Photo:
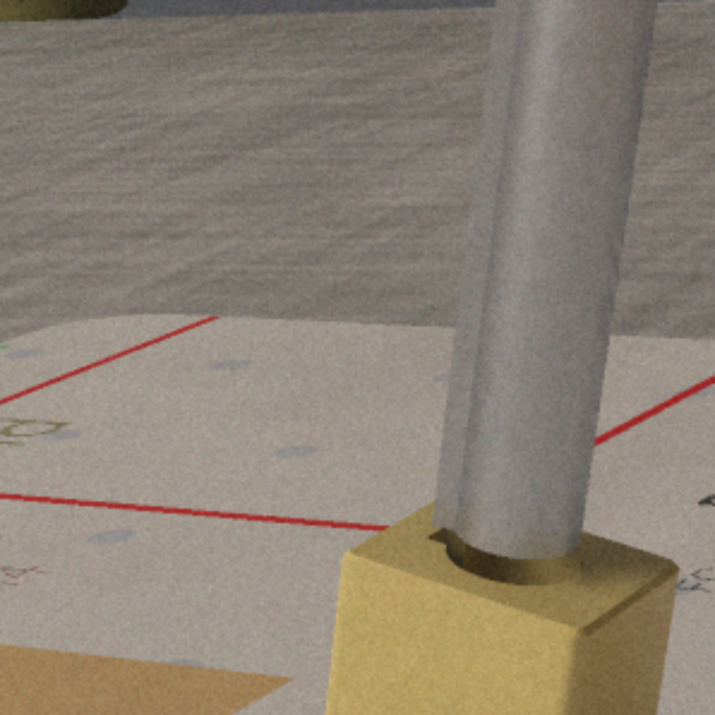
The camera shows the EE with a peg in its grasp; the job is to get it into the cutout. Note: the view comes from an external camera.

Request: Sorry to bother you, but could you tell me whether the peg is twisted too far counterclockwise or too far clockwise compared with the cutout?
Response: Counterclockwise

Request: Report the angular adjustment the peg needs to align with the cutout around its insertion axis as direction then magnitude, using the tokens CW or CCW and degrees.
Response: CW 22

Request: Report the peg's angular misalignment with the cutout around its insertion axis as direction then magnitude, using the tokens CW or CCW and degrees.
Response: CCW 22
